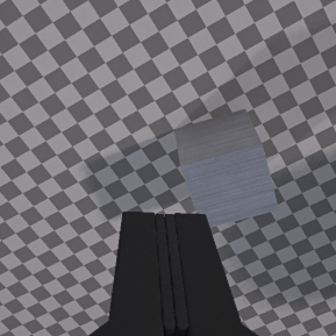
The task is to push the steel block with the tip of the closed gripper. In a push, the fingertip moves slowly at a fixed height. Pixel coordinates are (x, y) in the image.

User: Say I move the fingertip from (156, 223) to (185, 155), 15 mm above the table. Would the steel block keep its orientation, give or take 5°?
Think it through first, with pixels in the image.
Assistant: In the image, it goes mostly up.
The center of mass is at (224, 167).
The push's line passes left of the center of mass.
Pushing up, left of the center of mass, turns it clockwise.
Answer: No.
